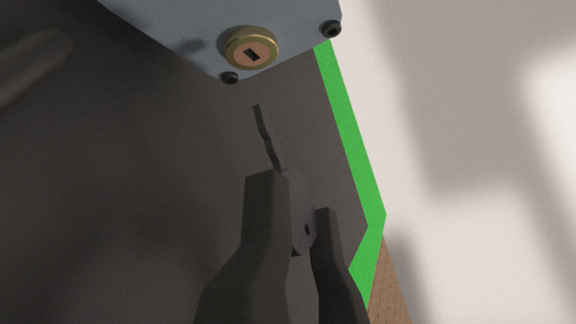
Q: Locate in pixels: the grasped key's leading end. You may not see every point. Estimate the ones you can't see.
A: [256, 104]

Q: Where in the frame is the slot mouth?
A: [251, 54]

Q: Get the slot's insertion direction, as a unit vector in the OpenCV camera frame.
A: [-0.14, -0.94, 0.30]

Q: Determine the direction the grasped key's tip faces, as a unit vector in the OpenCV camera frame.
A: [-0.34, -0.94, -0.10]

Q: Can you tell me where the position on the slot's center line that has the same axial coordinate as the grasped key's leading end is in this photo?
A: [258, 104]

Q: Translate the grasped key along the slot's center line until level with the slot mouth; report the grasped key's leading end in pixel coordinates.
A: [250, 55]

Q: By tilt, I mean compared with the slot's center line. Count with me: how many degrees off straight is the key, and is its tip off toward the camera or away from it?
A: 23 degrees, toward the camera.

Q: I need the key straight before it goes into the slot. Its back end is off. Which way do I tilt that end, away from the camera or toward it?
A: Toward the camera.

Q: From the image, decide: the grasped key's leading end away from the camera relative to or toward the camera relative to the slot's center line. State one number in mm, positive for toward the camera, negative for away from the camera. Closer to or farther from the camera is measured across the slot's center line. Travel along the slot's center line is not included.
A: -0.3

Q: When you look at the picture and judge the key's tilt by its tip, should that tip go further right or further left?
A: The tip should go further right.

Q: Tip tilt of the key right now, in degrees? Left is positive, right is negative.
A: +13°

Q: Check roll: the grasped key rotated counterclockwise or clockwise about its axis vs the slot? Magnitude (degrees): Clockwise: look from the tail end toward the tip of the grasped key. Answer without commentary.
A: Clockwise, 1°

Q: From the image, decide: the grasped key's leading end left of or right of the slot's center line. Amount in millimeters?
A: Left, 0.5 mm
